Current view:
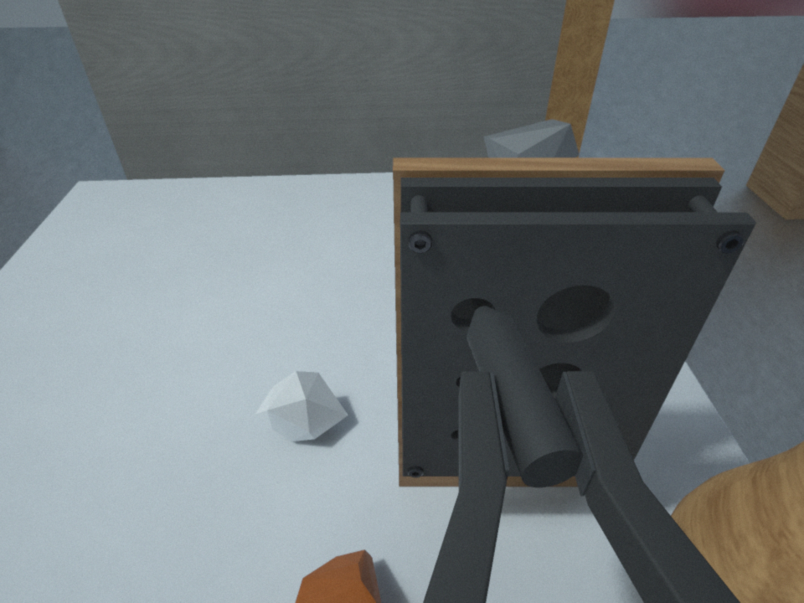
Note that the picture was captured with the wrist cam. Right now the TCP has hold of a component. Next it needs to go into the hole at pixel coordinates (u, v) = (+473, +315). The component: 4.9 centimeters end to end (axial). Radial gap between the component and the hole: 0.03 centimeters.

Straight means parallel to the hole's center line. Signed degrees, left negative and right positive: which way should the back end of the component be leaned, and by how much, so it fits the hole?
-10°
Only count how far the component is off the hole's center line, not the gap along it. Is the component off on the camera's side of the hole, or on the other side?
the camera's side
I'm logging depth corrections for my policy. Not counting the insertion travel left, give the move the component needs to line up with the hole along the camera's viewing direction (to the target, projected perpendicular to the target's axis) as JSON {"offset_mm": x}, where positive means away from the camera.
{"offset_mm": 12.5}
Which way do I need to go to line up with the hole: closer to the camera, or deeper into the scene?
Deeper into the scene.
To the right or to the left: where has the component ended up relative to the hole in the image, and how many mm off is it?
To the right, 2.7 mm
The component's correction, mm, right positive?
-2.7 mm
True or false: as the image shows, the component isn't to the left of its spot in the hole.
True
